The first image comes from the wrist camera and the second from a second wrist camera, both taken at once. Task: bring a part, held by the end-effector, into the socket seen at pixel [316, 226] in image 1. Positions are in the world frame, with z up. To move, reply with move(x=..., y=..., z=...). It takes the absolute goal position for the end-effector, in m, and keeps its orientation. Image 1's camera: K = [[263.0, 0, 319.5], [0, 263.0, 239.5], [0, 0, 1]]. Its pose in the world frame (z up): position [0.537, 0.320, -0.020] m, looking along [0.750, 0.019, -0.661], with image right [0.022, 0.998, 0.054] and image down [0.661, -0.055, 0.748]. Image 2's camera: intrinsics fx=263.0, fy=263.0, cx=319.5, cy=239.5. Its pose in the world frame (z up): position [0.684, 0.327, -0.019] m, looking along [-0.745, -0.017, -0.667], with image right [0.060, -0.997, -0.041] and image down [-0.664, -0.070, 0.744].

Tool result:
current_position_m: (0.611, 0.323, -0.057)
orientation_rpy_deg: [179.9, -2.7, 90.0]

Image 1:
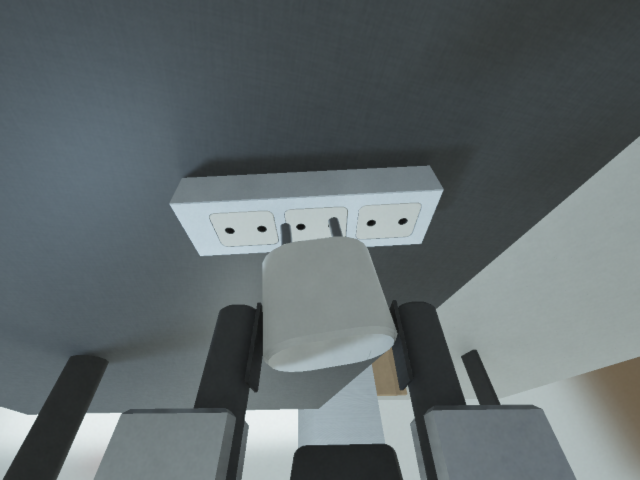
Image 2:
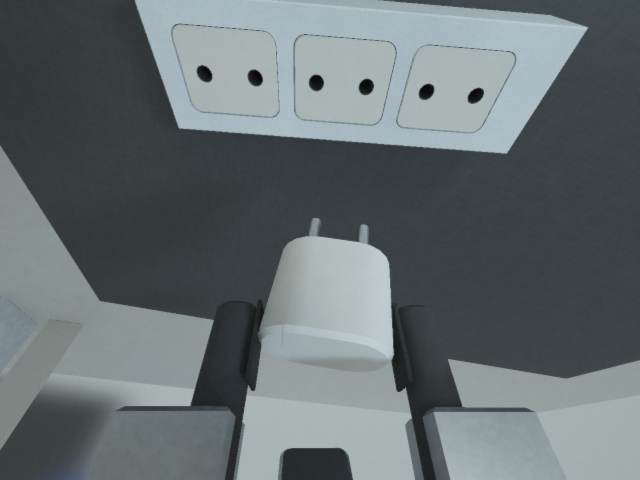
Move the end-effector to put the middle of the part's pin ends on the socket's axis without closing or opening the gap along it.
move(x=0.649, y=0.326, z=-0.057)
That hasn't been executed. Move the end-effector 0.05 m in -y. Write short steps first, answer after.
Now at (0.611, 0.323, -0.057)
Move by (0.000, -0.050, 0.000)
x: 0.611 + 0.000 = 0.611
y: 0.323 - 0.050 = 0.273
z: -0.057 + 0.000 = -0.057
So: move(x=0.611, y=0.273, z=-0.057)
